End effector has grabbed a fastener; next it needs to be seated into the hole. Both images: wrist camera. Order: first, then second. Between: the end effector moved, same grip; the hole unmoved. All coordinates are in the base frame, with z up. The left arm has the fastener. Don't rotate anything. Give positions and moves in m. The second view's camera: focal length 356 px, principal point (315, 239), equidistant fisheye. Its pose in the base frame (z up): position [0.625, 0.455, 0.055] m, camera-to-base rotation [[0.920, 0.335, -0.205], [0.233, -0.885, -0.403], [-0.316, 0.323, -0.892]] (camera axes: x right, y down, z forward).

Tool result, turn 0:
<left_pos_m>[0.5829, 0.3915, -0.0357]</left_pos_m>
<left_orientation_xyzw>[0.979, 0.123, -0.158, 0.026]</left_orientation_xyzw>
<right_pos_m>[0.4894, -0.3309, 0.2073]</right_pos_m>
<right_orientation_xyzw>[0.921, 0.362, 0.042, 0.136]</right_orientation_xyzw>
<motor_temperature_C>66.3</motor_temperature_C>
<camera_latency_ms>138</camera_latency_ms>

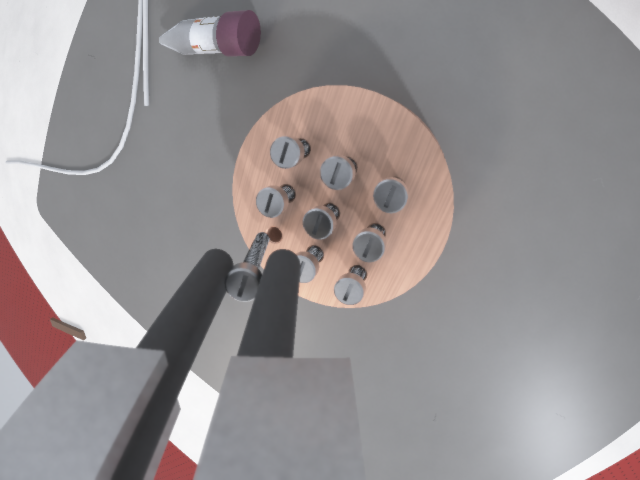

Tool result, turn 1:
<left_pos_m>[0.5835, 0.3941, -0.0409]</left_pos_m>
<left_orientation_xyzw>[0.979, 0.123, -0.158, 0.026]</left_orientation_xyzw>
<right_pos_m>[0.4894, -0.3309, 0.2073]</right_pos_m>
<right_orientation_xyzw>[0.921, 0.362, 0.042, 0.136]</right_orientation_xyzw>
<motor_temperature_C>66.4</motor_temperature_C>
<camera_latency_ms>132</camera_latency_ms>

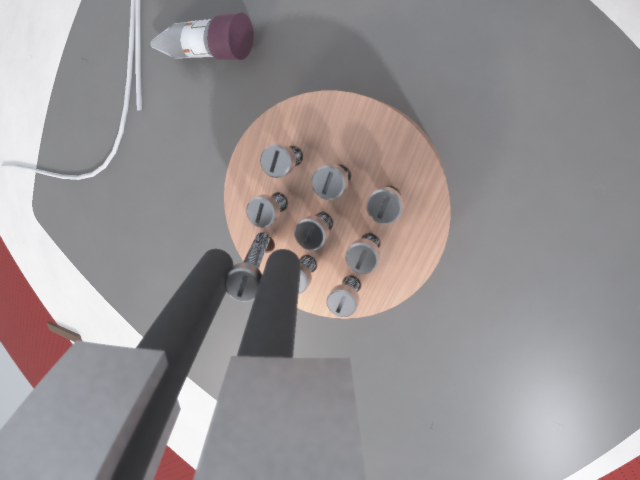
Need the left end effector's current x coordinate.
0.5835 m
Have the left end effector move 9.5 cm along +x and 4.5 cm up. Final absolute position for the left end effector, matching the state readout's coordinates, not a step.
[0.6785, 0.3941, 0.0041]
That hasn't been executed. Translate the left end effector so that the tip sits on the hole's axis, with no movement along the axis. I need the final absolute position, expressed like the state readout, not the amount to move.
[0.5853, 0.3917, -0.0409]
